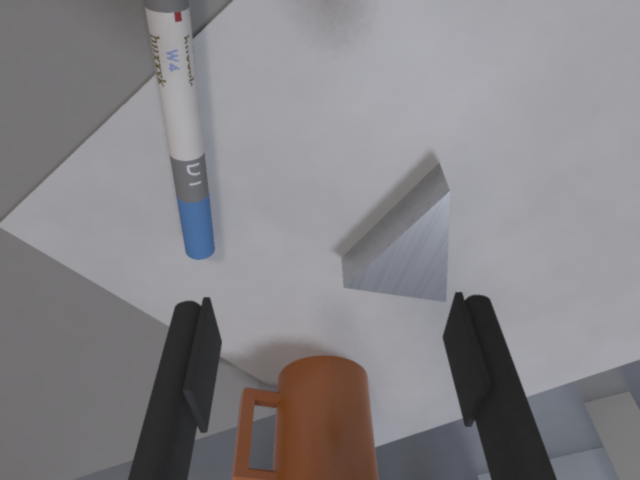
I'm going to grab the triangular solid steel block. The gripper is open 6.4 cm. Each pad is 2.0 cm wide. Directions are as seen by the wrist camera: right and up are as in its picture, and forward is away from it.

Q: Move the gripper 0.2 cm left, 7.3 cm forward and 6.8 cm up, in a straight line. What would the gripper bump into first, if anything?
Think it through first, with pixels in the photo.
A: Path of the gripper's tip: [332, 317] to [324, 133]
Height above the table: 11.7 cm to 1.7 cm
Nothing is in the way.
Answer: Nothing
